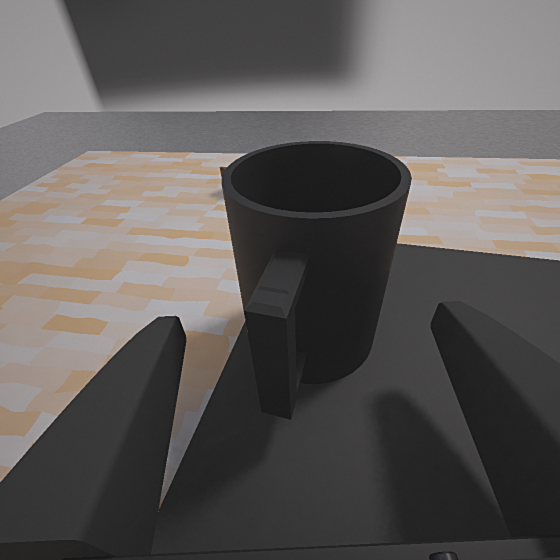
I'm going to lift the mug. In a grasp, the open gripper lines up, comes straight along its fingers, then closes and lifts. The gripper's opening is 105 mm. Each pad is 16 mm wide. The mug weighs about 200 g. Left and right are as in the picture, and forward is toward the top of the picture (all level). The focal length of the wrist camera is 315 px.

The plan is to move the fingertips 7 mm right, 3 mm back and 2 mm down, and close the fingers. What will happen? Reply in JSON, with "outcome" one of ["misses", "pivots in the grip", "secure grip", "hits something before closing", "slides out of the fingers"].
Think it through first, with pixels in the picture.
Open fingertips: (198, 335) and (451, 322)
Their height above the table: 38 mm
Way in: clear.
The fingers overlap it by 29 mm from their tips.
Width at the pads: 11 mm
Once gripped, the pads press on it head-on.
Weight: about 200 g
Center of mass: (308, 283)
The pads can hold that.
Answer: {"outcome": "secure grip"}

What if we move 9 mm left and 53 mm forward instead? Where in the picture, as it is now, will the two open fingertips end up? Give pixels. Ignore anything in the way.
(189, 252) and (381, 242)

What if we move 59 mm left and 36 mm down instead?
(83, 377) and (294, 366)

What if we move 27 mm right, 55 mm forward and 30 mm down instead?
(259, 288) and (431, 279)

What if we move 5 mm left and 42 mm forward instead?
(192, 265) and (395, 254)

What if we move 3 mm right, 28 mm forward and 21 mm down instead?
(211, 311) and (409, 301)

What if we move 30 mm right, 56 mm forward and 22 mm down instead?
(264, 276) and (440, 267)

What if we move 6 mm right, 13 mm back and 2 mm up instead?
(189, 348) and (465, 334)
